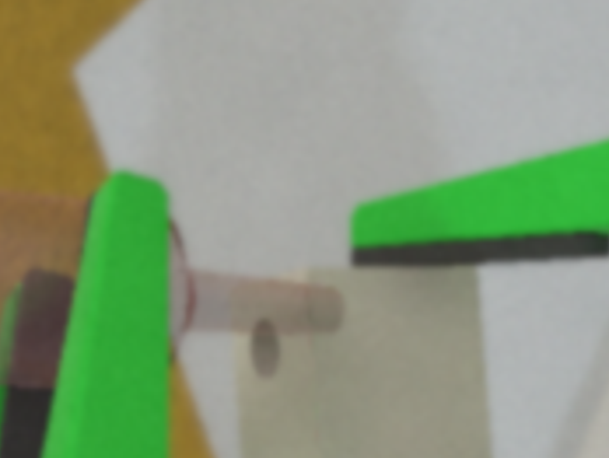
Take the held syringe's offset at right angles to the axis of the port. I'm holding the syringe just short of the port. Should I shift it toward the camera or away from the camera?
I should shift it away from the camera.
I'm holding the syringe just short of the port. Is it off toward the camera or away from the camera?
It's off toward the camera.
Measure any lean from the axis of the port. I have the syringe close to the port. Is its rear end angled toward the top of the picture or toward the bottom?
Top
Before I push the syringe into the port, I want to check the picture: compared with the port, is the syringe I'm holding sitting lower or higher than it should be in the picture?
higher
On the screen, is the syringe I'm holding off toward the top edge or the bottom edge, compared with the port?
top
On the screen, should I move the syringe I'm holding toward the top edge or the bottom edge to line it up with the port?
bottom
